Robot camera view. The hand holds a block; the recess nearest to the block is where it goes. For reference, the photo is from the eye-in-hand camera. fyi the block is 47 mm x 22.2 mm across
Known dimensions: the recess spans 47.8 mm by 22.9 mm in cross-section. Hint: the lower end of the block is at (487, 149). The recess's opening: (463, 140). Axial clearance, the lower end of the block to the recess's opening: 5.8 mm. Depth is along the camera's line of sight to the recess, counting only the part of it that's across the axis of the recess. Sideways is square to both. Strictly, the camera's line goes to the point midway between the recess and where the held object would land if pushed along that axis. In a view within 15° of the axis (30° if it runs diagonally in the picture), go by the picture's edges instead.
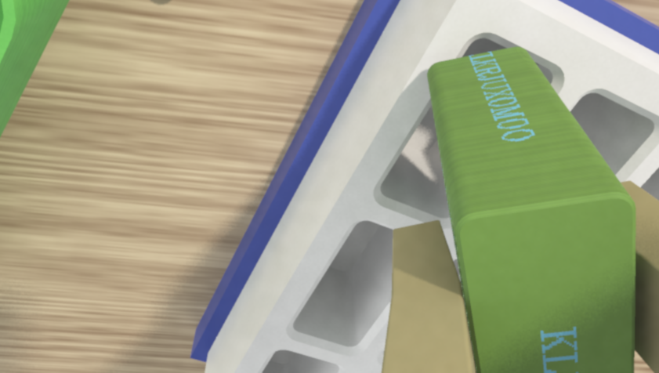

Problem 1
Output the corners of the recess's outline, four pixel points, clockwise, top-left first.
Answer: (479, 36), (561, 77), (450, 226), (376, 197)
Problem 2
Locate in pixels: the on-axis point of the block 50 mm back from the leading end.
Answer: (531, 281)
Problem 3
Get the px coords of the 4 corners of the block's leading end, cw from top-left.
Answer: (428, 65), (525, 46), (539, 222), (455, 234)
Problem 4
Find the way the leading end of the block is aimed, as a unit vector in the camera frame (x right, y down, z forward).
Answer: [0.08, -0.48, 0.87]
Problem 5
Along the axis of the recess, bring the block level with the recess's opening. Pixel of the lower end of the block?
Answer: (481, 136)
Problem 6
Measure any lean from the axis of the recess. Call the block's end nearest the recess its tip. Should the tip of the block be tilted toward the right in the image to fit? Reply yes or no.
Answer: no
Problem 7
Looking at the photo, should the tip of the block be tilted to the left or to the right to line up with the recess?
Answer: To the left.
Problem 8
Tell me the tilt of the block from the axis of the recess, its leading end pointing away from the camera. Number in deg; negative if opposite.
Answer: 8
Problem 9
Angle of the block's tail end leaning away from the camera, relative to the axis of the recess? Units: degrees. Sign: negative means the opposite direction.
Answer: -8
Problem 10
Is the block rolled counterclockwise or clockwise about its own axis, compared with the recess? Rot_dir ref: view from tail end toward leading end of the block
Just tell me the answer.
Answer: counterclockwise
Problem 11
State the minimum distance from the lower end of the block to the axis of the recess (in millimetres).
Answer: 4.3 mm
